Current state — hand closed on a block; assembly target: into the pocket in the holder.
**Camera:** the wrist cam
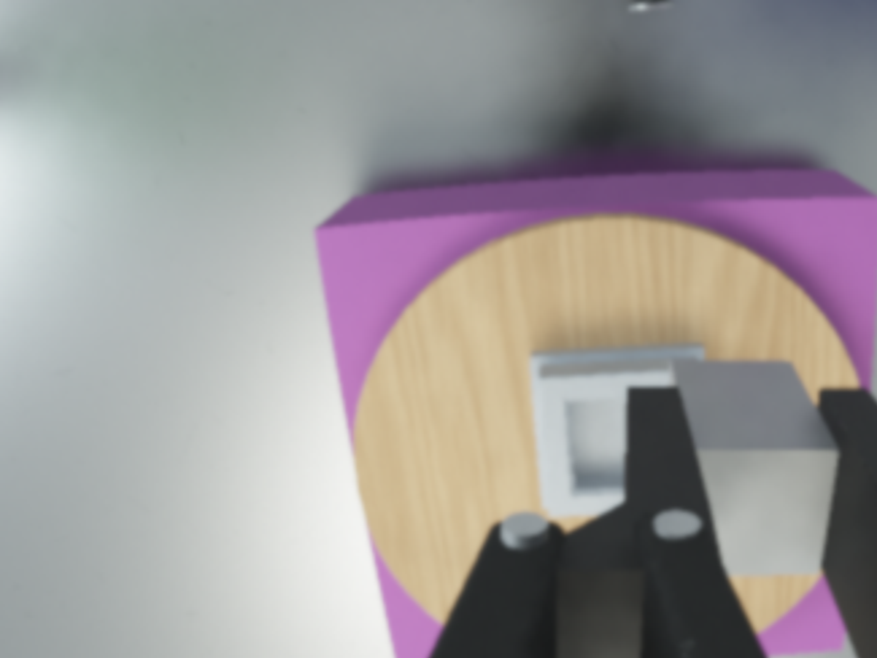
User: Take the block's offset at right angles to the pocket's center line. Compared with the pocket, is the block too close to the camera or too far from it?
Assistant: Too close

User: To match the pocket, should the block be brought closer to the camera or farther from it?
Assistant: Farther

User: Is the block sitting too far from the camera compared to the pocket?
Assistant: No

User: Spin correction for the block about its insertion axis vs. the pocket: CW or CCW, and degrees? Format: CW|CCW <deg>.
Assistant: CCW 3

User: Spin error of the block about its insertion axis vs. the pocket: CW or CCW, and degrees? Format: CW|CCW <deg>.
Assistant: CW 3

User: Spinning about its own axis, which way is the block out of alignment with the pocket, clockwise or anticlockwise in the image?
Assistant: It's out clockwise.

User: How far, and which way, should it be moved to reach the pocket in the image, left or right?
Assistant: 21 mm left

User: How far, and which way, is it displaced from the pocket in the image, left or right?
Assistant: 21 mm right
